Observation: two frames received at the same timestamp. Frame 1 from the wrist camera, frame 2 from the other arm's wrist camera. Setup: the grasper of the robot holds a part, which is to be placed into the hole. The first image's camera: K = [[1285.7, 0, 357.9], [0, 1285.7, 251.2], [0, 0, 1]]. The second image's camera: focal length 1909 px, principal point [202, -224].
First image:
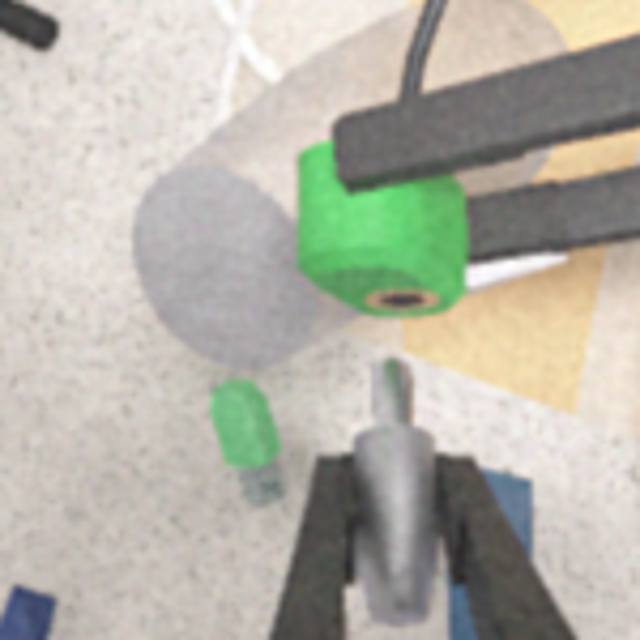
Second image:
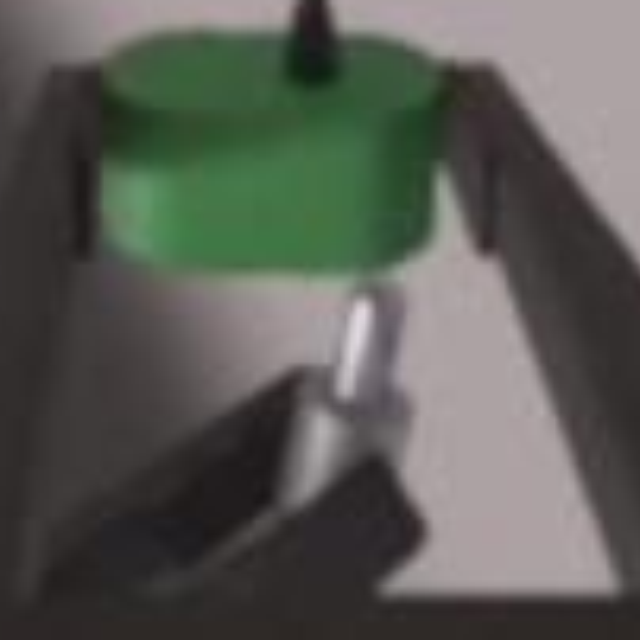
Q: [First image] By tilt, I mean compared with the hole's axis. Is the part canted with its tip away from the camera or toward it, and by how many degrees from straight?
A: Tip away from the camera, 12°
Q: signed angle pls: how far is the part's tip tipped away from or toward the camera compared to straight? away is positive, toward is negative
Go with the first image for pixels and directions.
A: +12°
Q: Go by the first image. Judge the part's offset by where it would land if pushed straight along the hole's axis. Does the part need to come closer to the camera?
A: Yes.
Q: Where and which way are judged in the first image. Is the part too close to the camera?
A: No.
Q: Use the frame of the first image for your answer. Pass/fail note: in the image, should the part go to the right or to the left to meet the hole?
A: To the right
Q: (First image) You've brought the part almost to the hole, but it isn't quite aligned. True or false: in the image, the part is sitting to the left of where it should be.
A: True
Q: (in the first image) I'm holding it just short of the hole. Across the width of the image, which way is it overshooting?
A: To the left.
